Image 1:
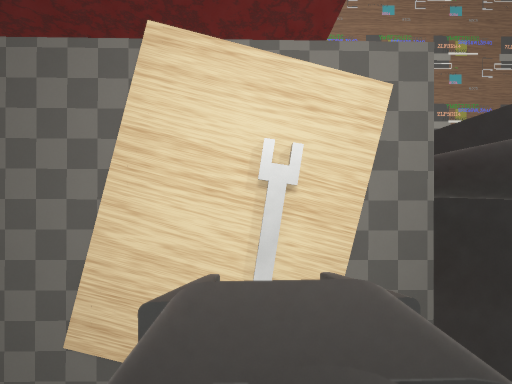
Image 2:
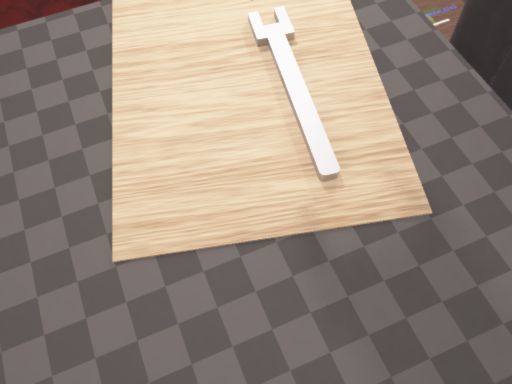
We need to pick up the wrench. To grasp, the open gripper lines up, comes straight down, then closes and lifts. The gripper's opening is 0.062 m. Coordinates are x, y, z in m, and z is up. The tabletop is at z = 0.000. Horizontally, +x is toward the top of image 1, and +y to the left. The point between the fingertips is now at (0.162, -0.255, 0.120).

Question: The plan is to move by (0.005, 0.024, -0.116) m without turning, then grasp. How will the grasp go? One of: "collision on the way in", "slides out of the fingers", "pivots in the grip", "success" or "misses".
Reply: collision on the way in
